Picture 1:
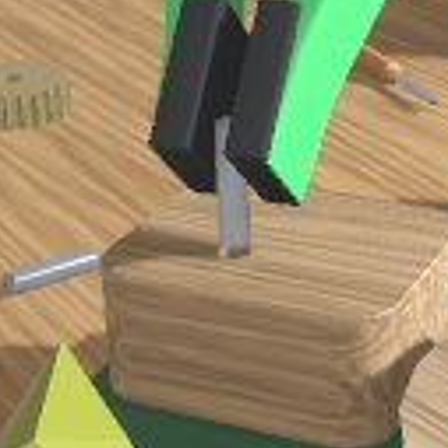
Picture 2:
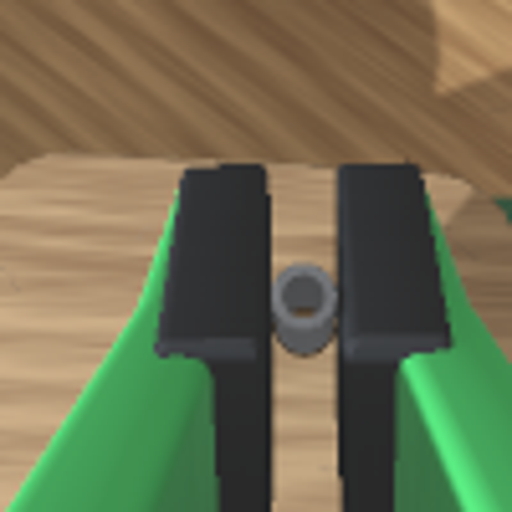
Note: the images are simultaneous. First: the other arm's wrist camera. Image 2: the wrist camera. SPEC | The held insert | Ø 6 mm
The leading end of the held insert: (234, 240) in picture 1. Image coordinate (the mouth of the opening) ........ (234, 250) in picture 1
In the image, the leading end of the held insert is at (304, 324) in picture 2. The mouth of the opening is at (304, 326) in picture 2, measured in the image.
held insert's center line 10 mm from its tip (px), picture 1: (233, 191)
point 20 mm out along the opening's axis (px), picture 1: (232, 150)
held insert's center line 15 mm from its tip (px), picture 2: (303, 307)
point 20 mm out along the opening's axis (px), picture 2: (303, 302)
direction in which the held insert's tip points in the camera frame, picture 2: [-0.03, 0.23, 0.97]
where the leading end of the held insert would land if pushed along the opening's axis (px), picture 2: (304, 326)
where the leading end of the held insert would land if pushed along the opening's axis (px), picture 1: (234, 250)

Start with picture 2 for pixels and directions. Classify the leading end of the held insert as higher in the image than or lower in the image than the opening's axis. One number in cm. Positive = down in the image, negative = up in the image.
0.00
